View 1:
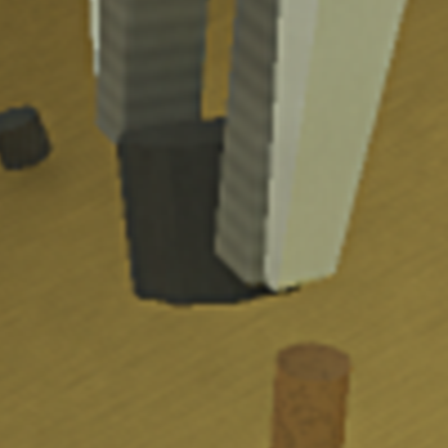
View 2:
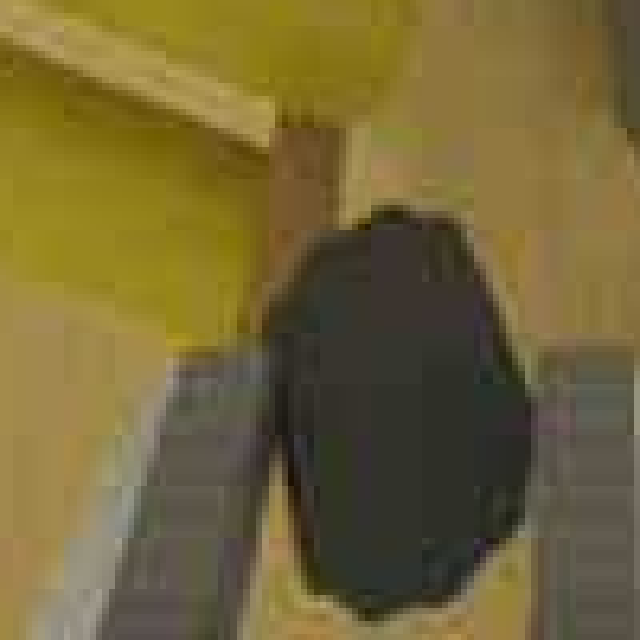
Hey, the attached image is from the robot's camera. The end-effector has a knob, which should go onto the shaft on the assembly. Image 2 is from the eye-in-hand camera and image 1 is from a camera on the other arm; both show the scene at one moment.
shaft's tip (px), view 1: (313, 361)
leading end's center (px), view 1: (223, 283)
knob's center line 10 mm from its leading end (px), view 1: (212, 171)
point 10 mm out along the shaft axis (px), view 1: (321, 261)
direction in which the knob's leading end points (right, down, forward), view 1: [0.07, 0.95, 0.30]
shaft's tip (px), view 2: (282, 333)
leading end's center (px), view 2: (373, 315)
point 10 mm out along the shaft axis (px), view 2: (264, 460)
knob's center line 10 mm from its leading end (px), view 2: (409, 438)
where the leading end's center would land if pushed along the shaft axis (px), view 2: (377, 254)
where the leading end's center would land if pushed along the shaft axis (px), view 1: (220, 337)
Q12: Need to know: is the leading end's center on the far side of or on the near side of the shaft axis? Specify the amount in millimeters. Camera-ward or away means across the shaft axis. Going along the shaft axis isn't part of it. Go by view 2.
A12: near side, 6.2 mm
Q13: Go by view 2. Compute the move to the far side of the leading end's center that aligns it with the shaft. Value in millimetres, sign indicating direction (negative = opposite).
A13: 6.2
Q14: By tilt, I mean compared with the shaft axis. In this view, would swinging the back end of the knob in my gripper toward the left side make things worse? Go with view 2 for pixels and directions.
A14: No
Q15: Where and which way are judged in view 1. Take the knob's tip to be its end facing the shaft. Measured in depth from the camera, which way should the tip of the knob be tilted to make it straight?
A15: Away from the camera
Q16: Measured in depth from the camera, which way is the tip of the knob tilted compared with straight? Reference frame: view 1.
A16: Toward the camera
